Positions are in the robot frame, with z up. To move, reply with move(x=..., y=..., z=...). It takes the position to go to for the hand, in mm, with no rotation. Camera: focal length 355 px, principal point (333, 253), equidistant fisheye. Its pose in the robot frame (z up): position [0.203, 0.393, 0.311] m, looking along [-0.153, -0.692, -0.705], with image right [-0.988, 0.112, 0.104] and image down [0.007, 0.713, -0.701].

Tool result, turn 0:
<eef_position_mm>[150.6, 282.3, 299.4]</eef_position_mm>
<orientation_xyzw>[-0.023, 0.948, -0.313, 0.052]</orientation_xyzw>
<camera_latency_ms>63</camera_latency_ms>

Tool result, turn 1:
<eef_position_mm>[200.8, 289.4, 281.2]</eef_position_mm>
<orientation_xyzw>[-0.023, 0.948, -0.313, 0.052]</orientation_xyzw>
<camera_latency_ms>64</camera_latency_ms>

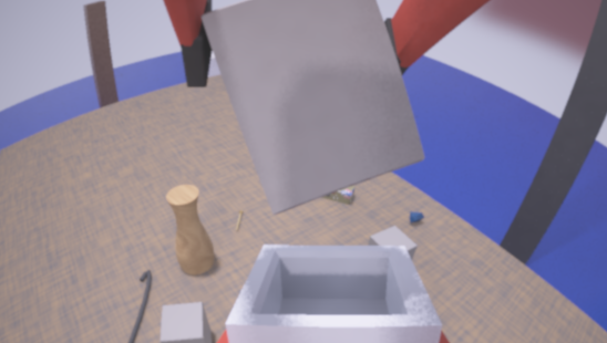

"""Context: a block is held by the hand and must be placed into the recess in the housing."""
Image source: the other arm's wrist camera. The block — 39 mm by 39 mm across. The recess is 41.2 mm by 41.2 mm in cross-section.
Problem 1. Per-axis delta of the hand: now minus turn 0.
[50.2, 7.1, -18.2]

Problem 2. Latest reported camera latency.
64 ms

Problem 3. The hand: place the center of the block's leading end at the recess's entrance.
move(x=198.5, y=300.1, z=250.3)

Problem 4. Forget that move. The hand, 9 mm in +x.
move(x=209.8, y=289.4, z=281.2)
